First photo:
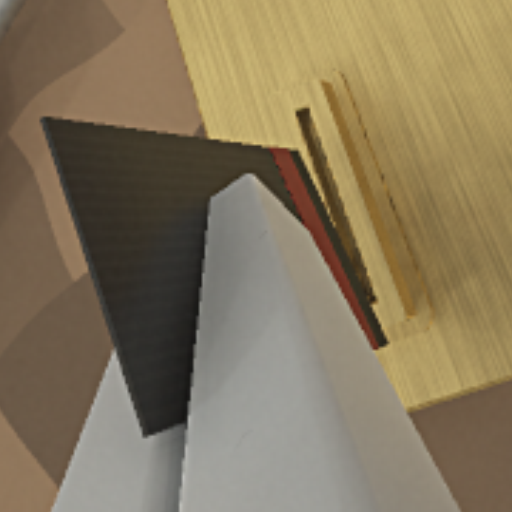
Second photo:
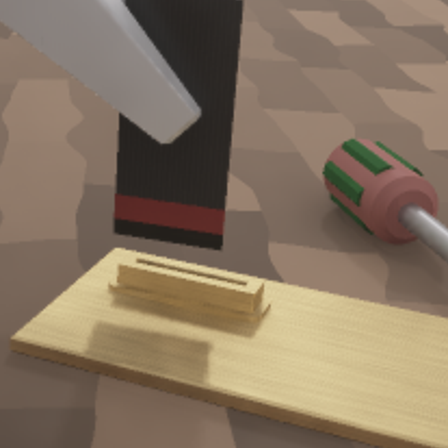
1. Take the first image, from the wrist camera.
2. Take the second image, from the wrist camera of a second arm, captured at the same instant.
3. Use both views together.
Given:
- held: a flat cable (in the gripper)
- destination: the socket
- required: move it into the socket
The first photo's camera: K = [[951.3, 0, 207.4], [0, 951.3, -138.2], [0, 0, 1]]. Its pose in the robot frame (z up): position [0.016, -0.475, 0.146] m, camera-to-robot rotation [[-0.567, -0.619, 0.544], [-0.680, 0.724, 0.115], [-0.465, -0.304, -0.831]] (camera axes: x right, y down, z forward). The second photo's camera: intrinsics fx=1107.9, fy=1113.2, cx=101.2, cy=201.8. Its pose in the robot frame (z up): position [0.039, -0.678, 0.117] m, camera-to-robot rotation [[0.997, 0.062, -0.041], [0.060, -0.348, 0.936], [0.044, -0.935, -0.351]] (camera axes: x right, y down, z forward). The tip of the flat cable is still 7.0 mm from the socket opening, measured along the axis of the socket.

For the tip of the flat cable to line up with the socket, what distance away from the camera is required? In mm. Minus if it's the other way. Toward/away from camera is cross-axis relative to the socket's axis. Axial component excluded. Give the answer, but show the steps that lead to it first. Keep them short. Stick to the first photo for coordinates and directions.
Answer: The first photo: tip at (338, 243), socket at (333, 201)
The second photo: tip at (166, 241), socket at (190, 271)
Let g be the gap along the axis, d the offset away from the first photo's camera, and s the offset downward in the first photo
s ≈ 5.4 mm
In the first photo it looks -0.6 mm out along the axis: 0.35 g + 0.93 d - 0.05 s = -0.6
In the second photo it looks 6.6 mm out along the axis: 0.91 g + 0.33 d + 0.23 s = 6.6
Solving: g = 7.0 mm, d = -3.0 mm
=> +3.0
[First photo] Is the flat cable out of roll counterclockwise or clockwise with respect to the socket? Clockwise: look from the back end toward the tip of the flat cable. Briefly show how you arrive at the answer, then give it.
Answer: Across its tip, its midline runs from (296, 153) to (385, 343)
Matched to the socket, that would run from (305, 148) to (375, 347)
So it's rolled about 7° counterclockwise
=> Counterclockwise
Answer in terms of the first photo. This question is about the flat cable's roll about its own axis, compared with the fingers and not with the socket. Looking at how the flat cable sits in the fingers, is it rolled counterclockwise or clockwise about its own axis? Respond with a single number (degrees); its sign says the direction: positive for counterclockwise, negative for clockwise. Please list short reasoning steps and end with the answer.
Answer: Across its tip, its midline runs from (296, 153) to (385, 343)
Square in the fingers, that would run from (291, 156) to (391, 340)
So it's rolled about 4° clockwise
=> -4
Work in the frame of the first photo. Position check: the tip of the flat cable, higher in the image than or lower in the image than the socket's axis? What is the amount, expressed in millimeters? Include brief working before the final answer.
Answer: Tip at (338, 243), socket at (333, 201)
Gap along the axis ≈ 7.0 mm
Pushed straight in, it lands at (356, 242)
Its miss has a component of 40.8 px down in the image
Scale that way ≈ 7.6 px/mm
Offset = 40.8 / 7.6 = 5.4 mm
=> 5.4 mm lower
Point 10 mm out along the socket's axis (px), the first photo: (306, 201)
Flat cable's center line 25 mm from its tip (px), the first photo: (260, 249)
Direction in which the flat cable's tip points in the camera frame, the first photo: [0.46, 0.30, 0.83]
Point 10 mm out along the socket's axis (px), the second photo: (193, 232)
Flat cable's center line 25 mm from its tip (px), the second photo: (173, 140)
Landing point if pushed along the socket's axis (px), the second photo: (165, 268)
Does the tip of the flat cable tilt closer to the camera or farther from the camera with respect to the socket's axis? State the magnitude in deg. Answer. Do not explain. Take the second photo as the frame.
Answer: 0°
